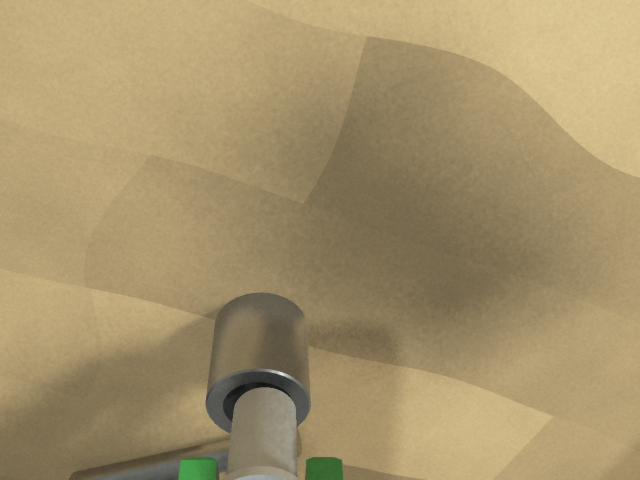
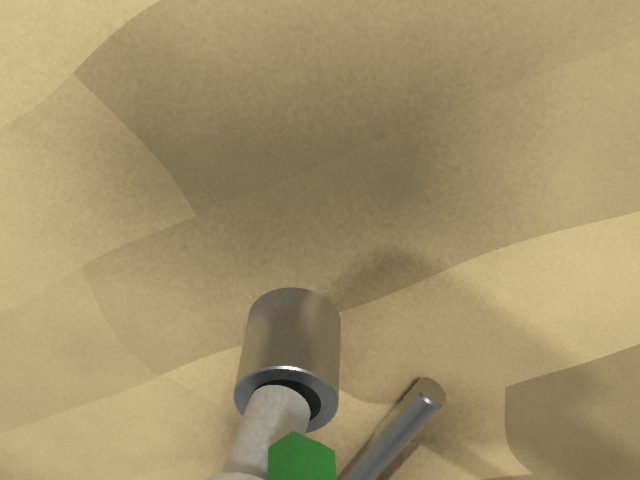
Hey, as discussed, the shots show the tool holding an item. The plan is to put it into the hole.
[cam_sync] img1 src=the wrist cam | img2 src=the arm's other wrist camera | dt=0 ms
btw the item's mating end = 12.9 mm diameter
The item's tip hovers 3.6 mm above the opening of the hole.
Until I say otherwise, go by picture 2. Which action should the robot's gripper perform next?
Swing the item's back end 9° to the right and 6° further from the camera, pivoting on its leading end. Move the item 0.0011 m to the right and 0.0026 m further from the camera. Then guide it straight in.
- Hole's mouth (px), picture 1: (258, 406)
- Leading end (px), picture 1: (264, 412)
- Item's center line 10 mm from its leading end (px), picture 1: (263, 446)
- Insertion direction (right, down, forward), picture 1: [-0.03, -0.58, 0.81]
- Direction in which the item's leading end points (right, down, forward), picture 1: [-0.03, -0.43, 0.90]
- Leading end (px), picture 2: (279, 408)
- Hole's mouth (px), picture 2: (285, 403)
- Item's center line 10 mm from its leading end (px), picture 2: (267, 445)
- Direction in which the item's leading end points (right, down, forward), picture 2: [0.20, -0.50, 0.84]
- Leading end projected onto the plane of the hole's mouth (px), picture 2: (281, 394)
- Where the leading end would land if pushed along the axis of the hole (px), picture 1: (265, 399)
